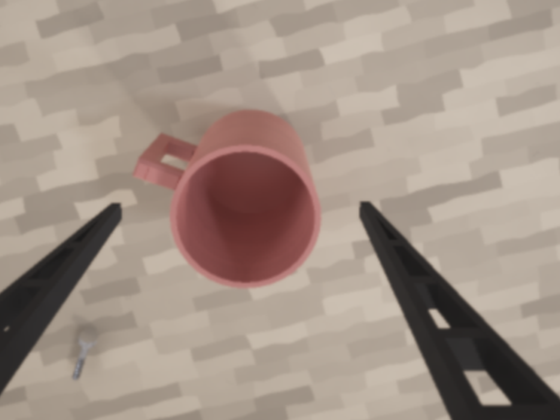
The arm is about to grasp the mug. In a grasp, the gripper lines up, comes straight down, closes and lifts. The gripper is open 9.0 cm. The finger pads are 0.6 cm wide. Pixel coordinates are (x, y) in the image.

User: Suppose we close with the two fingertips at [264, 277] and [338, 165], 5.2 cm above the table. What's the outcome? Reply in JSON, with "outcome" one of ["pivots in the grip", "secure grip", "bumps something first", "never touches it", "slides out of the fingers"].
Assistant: {"outcome": "slides out of the fingers"}
